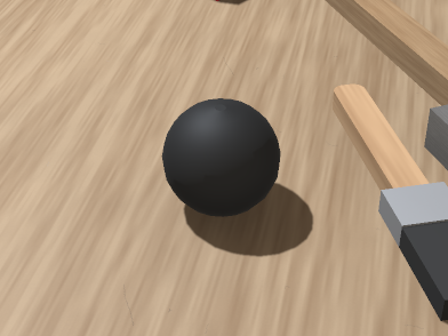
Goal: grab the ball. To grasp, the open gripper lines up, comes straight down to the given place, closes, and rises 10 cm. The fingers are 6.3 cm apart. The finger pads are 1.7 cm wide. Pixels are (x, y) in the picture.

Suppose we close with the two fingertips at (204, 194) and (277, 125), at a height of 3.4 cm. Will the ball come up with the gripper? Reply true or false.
true
